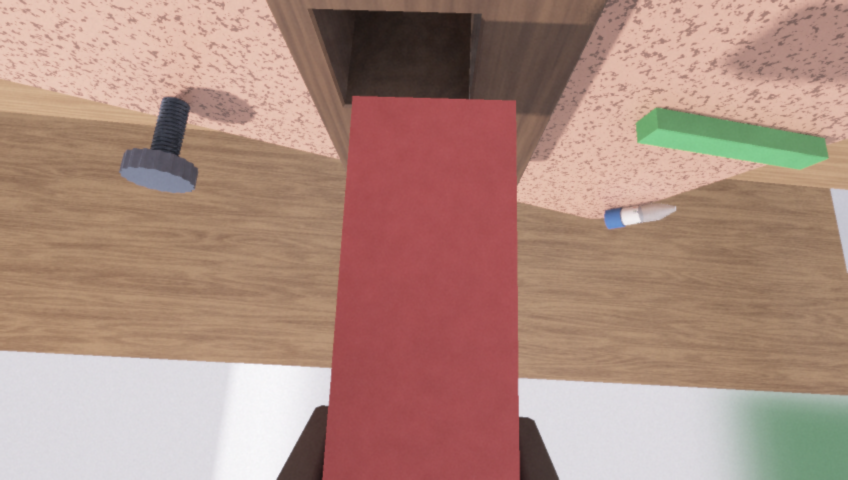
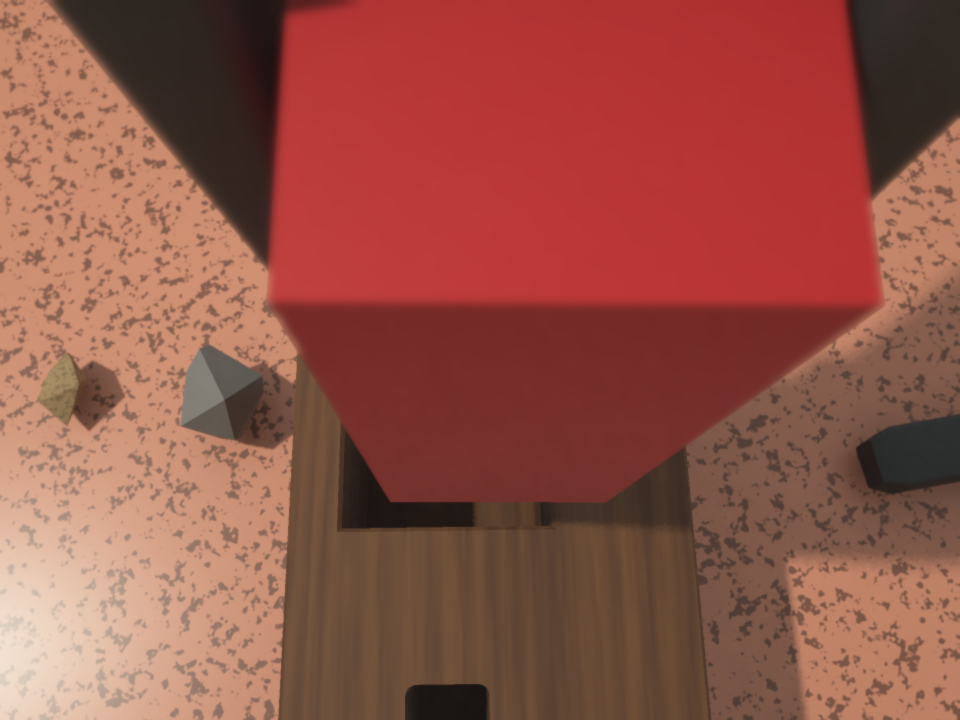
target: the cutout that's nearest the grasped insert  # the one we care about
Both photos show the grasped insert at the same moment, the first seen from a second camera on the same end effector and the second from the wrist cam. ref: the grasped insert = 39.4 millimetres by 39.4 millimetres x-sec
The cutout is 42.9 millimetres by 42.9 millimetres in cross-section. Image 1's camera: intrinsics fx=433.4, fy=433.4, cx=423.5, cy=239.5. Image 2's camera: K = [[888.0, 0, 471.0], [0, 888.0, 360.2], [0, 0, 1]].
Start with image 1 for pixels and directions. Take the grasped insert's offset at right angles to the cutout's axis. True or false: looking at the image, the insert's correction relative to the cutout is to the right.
False

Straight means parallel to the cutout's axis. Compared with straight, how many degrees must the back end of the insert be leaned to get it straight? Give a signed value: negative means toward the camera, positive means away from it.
-3°
